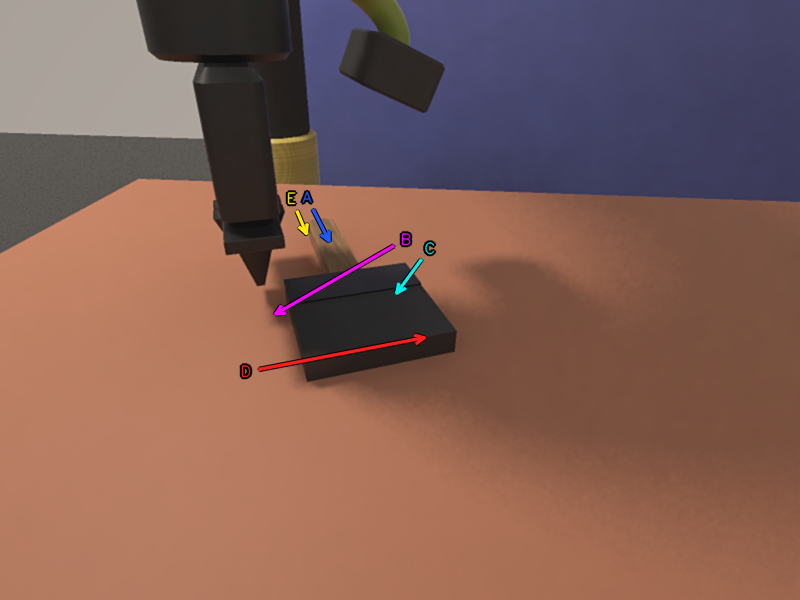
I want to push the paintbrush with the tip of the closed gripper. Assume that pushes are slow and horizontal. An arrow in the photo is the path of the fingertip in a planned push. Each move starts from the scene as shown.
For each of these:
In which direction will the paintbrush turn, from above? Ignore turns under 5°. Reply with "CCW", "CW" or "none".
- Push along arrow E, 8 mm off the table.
none
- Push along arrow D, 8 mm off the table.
CCW
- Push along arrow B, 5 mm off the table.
CCW
